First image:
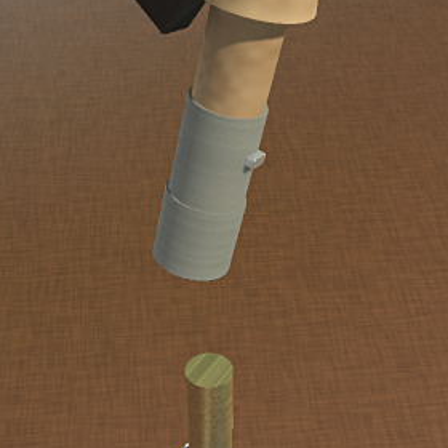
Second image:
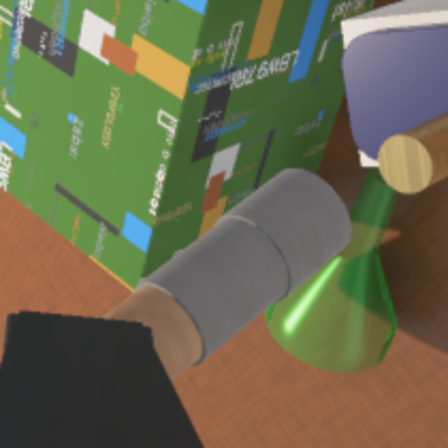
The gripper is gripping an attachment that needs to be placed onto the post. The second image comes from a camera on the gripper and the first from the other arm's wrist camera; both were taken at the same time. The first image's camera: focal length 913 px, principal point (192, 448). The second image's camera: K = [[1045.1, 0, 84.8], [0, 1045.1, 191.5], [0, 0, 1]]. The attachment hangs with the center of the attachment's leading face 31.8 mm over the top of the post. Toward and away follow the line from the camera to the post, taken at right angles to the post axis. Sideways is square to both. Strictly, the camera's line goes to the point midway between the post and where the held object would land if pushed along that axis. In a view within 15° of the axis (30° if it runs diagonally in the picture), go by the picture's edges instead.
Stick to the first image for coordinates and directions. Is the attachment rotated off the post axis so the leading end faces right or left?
left
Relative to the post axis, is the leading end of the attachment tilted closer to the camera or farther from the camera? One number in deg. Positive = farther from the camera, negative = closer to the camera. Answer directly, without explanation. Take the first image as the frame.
-7
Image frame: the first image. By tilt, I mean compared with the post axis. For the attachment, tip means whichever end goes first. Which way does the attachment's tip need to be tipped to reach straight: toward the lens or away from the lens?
Away from the lens, by 7°.
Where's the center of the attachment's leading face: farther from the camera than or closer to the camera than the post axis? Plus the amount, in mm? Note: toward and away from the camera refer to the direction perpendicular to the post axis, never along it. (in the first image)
farther, 0.2 mm
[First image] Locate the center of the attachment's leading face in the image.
(190, 259)
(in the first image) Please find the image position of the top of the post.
(209, 370)
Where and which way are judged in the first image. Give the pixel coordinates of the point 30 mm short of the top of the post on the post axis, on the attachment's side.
(207, 266)
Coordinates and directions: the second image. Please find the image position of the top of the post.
(404, 164)
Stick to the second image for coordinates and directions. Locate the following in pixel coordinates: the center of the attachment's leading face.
(312, 209)
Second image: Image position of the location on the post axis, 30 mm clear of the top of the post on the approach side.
(306, 215)
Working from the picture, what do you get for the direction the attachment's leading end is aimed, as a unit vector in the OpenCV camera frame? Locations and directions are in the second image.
[0.73, -0.50, 0.46]
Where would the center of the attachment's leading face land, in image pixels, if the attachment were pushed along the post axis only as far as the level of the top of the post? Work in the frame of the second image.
(417, 155)
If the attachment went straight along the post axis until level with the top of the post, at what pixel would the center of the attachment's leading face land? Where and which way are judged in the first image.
(194, 369)
